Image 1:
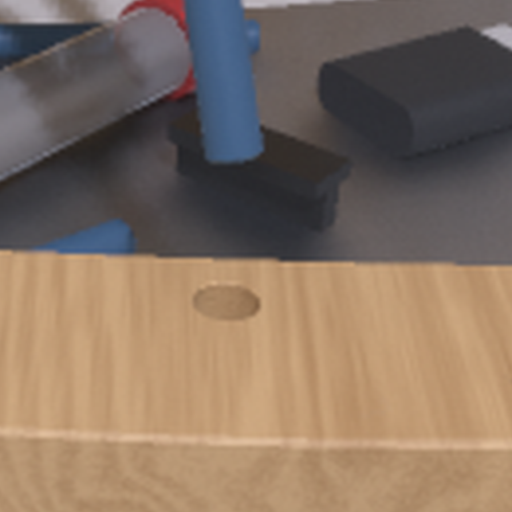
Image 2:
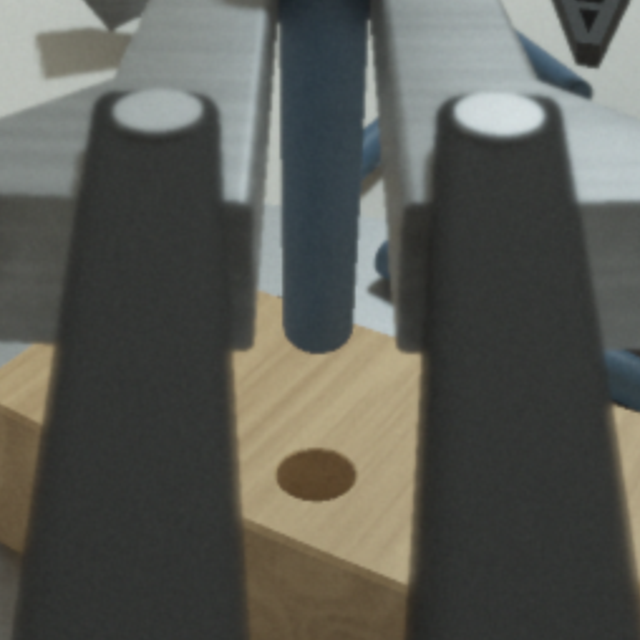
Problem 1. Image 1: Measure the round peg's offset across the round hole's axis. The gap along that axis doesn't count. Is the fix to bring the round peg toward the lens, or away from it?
Toward the lens, 1 mm.
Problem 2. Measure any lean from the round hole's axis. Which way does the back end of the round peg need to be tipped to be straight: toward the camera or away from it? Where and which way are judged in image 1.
The back end needs to be tipped toward the camera.
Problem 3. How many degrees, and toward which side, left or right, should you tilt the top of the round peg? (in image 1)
12 degrees, right
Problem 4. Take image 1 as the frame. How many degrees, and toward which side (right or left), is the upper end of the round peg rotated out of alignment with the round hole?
12° to the left
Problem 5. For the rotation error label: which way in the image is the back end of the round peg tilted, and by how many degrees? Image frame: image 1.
Left, 12°
